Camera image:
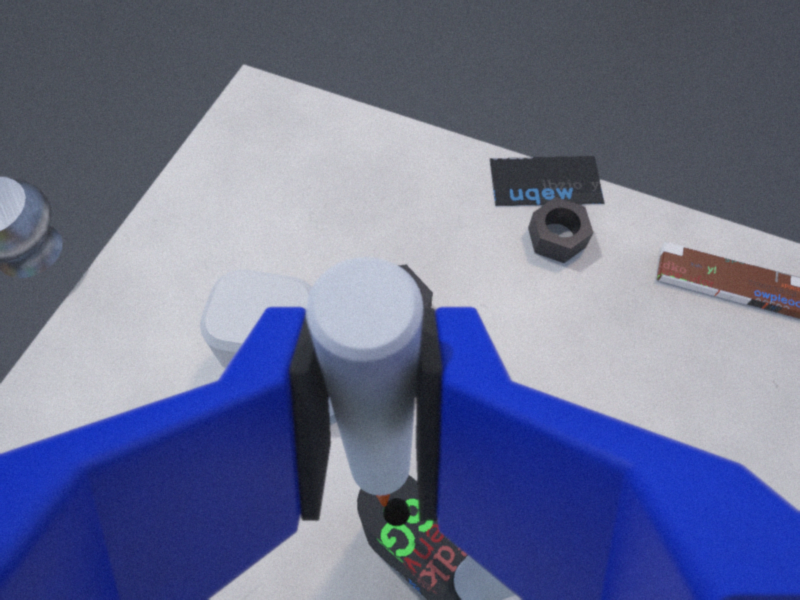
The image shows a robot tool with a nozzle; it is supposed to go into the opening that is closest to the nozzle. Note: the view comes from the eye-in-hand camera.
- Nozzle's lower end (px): [384, 503]
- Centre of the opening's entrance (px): [396, 512]
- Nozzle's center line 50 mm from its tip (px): [379, 460]
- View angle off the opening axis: 9°
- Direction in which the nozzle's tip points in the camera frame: [0.00, 0.46, 0.89]
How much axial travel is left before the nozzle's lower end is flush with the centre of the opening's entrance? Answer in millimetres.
Unclear when looking along the axis: about 12 to 33 mm. A look from the side would help.
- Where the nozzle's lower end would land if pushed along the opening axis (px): [385, 513]
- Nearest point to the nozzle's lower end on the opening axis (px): [396, 501]
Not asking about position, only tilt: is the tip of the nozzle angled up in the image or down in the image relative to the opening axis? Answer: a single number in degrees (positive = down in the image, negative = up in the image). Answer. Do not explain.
0
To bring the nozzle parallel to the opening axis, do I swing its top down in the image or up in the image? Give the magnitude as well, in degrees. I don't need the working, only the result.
0°
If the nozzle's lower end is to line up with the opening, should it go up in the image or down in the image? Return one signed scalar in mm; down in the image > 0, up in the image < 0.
-0.5
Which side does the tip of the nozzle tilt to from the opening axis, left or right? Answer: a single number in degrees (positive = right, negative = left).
0
